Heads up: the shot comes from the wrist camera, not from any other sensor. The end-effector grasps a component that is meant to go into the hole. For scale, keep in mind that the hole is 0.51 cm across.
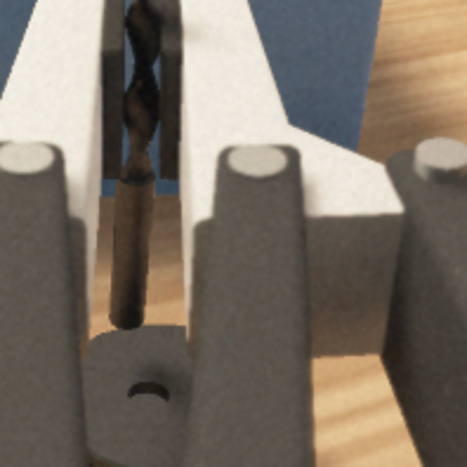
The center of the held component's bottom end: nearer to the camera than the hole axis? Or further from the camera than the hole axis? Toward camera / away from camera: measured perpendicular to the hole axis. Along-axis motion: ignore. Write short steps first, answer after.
Leading end at (126, 320), hole at (148, 395)
Gap along the axis ≈ 6.1 mm
Pushed straight in, it lands at (122, 355)
Its miss has a component of 36.8 px further from the camera
Scale that way ≈ 5.09 px/mm
Offset = 36.8 / 5.09 = 7.2 mm
=> further

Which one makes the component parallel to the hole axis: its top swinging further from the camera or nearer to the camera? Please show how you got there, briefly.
Leading end at (126, 320)
30 mm back along its center line: (138, 130)
If it were straight, that would be at (147, 119)
The difference has a component of 11.5 px nearer to the camera
At about 4.29 px/mm, that's 11.5 / 4.29 = 2.7 mm
Its top leans asin(2.7 / 30) = 5° that way, so its leading end points further from the camera
=> further

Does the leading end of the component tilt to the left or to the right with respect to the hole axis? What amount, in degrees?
right, 1°

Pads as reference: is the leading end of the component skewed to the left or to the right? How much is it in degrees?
left, 2°
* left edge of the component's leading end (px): (112, 319)
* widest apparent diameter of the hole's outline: 42 px
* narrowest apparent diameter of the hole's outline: 27 px
